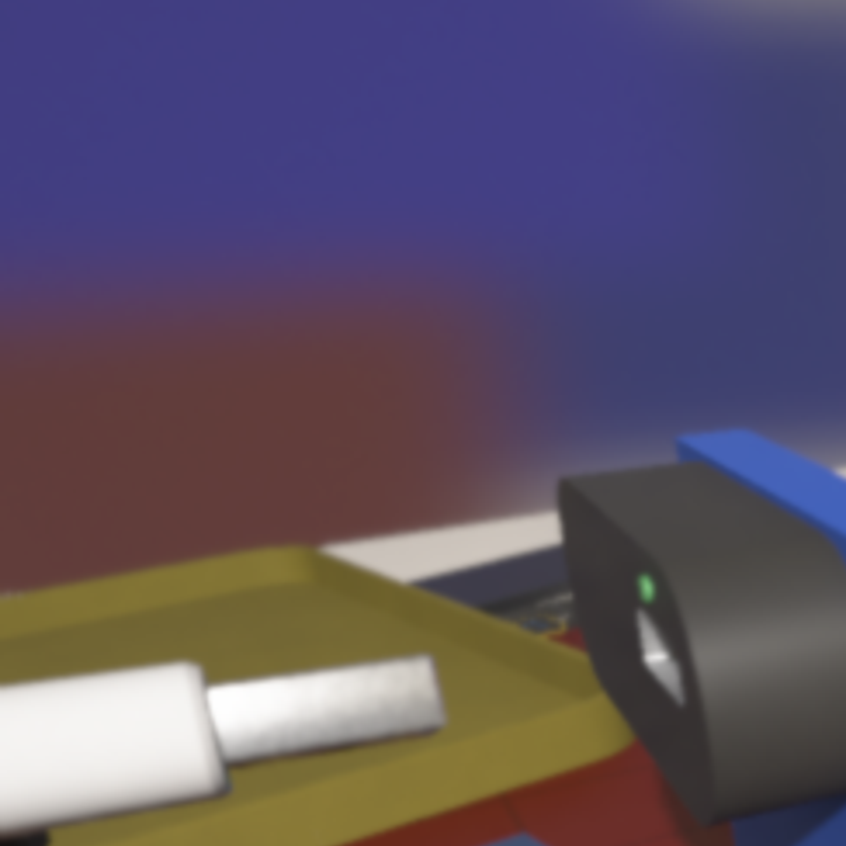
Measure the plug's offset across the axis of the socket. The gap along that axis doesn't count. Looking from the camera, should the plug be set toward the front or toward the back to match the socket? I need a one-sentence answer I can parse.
It should be set toward the back.

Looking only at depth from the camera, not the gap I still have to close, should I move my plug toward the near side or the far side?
Toward the far side.

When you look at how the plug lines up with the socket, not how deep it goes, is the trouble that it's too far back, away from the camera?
No

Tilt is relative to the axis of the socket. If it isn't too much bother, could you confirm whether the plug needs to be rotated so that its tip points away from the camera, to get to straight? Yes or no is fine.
No
